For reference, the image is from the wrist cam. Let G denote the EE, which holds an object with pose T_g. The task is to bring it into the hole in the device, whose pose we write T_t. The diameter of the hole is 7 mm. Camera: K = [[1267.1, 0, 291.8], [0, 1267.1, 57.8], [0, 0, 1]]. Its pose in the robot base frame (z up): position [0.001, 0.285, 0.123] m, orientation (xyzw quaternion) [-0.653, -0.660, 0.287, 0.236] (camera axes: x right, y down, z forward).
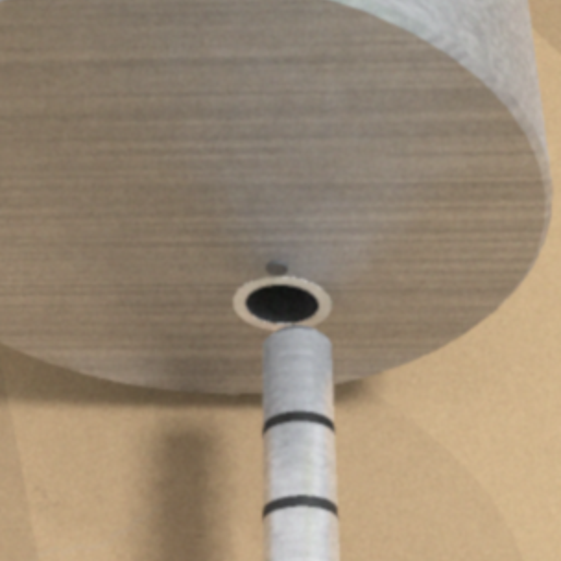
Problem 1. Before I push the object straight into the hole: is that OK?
Not yet. Tilt the object's tail end 3 deg left, pivoting on its leading end. Shift the object 1.5 mm left and 1.2 mm to the near side. Then slide it straight in.
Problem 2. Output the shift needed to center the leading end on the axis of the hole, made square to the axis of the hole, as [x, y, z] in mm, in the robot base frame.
[0.0, -1.4, 1.3]
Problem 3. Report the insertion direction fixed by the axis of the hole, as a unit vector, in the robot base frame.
[-1.00, 0.00, 0.00]
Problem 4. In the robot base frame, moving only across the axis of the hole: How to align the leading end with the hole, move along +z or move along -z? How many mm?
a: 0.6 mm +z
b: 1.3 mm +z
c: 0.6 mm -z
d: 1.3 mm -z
b
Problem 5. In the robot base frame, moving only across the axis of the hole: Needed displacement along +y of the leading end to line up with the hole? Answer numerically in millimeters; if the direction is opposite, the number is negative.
-1.4
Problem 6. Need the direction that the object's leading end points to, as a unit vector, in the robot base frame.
[-1.00, -0.05, 0.02]
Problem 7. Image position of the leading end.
[296, 337]
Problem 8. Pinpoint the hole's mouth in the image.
[282, 304]
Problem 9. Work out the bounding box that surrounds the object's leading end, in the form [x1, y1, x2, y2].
[273, 324, 320, 348]
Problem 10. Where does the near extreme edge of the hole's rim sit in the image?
[282, 283]
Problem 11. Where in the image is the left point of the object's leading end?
[273, 337]
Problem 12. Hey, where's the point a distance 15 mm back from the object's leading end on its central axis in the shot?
[299, 493]
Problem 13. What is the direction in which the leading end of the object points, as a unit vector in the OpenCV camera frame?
[-0.02, -0.74, 0.67]
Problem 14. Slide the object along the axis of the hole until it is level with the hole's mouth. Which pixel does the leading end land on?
[297, 311]
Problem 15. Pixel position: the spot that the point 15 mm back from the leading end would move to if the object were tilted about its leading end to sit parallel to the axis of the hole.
[290, 491]
